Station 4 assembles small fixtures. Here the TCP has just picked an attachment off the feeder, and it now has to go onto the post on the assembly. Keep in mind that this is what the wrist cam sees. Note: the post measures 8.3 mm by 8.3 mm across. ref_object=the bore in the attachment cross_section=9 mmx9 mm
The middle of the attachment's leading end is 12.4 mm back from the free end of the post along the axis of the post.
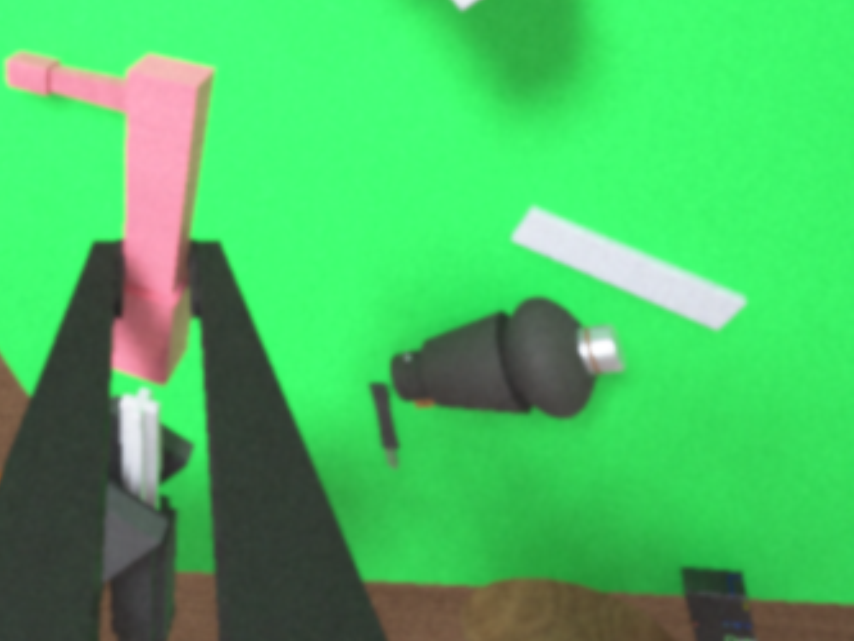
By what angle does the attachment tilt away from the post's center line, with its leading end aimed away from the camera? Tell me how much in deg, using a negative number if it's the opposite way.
-3.2
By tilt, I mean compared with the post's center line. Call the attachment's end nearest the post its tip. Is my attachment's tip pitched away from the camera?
No.
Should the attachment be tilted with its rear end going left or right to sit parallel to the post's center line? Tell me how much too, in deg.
3.6° left
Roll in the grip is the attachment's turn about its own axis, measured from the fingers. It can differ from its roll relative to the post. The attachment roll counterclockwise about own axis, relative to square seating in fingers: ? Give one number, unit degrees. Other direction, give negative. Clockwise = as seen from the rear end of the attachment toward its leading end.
-24.0
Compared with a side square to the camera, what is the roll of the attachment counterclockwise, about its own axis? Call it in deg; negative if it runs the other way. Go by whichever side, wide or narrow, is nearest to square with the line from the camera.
-20.9
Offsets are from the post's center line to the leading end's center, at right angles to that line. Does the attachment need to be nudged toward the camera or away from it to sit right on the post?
Toward it
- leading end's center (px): [148, 357]
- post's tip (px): [140, 401]
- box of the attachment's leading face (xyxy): [106, 328, 188, 388]
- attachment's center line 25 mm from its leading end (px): [156, 264]
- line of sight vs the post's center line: 39.6°
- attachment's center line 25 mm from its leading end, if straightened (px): [148, 268]
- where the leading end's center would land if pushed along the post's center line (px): [148, 395]
